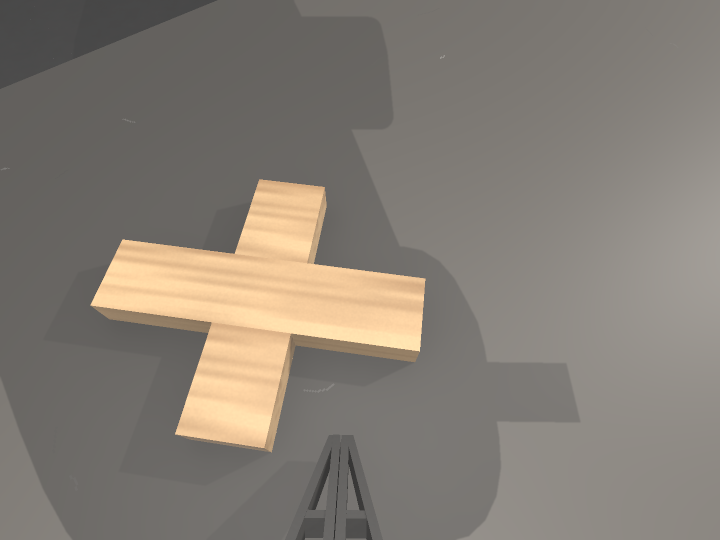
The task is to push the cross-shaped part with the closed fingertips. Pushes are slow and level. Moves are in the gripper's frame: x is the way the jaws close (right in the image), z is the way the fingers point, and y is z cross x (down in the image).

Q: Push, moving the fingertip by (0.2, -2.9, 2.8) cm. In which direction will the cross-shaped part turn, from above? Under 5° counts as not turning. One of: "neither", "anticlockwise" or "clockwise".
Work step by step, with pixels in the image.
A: The push goes from (341, 443) to (353, 297).
In the image, it goes mostly up.
The center of mass is at (264, 299).
The push's line passes right of the center of mass.
Pushing up, right of the center of mass, turns it counterclockwise.
Answer: anticlockwise
